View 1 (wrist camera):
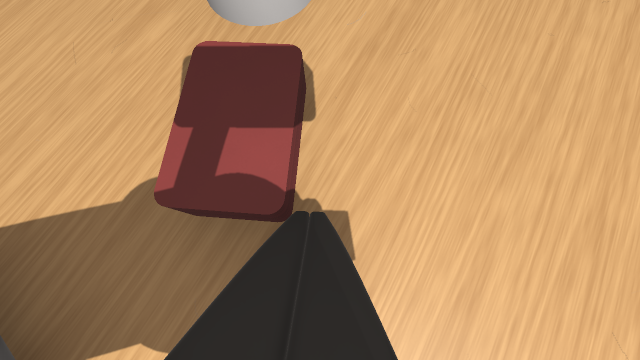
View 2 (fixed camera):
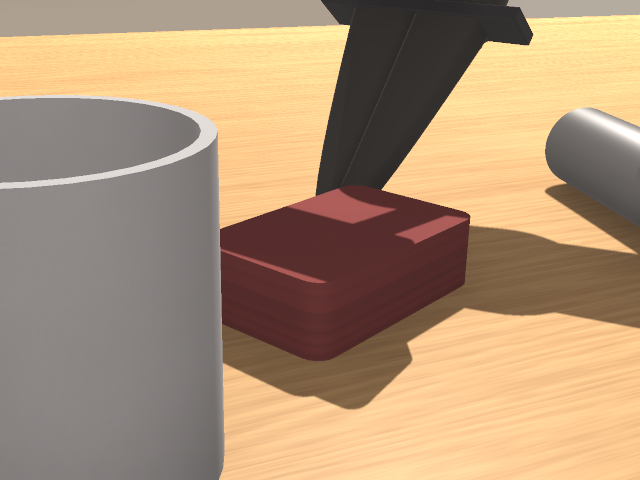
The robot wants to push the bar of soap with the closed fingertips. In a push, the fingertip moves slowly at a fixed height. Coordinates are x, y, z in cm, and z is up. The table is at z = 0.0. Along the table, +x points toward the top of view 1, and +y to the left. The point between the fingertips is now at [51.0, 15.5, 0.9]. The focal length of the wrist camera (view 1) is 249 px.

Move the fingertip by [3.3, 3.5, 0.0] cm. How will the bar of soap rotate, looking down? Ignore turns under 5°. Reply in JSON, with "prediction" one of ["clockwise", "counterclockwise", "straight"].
{"prediction": "clockwise"}
